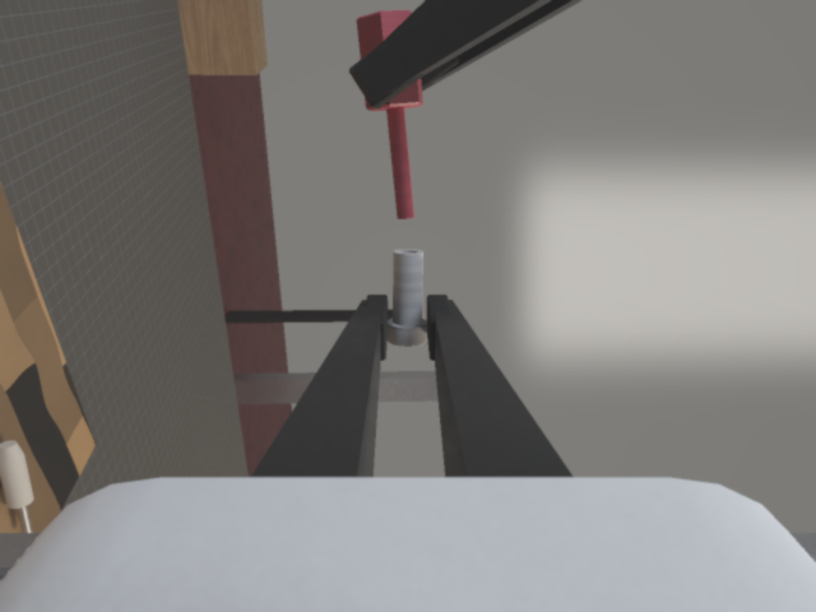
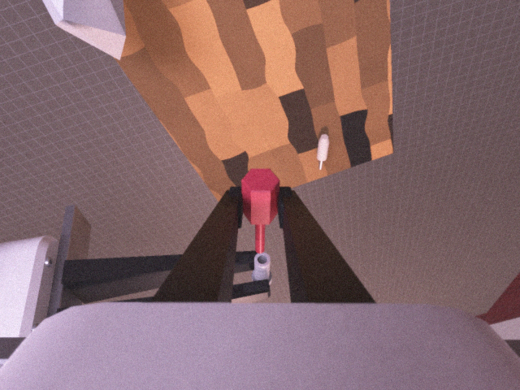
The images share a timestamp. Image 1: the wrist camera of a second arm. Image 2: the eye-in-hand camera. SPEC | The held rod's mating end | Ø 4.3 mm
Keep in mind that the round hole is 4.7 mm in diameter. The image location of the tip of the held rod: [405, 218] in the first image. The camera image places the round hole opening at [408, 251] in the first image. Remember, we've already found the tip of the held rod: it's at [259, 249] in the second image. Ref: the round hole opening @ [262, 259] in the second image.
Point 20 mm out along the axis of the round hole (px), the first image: [409, 171]
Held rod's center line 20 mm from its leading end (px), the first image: [397, 135]
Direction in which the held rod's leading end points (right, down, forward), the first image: [0.10, 0.96, 0.26]
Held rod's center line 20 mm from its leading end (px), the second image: [260, 222]
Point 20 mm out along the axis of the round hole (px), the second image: [263, 238]
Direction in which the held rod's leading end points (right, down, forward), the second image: [0.00, 0.67, 0.74]
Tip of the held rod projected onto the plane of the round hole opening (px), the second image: [259, 258]
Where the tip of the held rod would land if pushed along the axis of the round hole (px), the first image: [405, 252]
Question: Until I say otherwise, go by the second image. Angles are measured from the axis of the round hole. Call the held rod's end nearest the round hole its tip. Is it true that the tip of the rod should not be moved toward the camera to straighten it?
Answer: Yes
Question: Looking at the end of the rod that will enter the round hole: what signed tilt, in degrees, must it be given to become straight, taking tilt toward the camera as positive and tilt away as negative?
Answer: -6°
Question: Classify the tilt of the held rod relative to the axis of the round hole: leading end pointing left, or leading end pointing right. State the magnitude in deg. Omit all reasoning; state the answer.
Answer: 0 degrees
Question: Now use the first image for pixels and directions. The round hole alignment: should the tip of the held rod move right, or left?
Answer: Right
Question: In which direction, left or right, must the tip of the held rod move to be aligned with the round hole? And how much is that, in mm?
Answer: 0.8 mm right
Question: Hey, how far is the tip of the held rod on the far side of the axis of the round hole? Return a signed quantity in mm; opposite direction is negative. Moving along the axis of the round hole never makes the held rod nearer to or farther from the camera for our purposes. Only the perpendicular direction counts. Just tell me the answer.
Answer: -1.2
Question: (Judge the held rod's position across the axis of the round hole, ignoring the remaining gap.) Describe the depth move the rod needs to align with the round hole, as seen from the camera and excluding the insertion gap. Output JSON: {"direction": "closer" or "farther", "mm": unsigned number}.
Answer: {"direction": "farther", "mm": 1.2}
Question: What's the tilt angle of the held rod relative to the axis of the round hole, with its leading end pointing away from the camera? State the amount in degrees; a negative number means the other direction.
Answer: -1
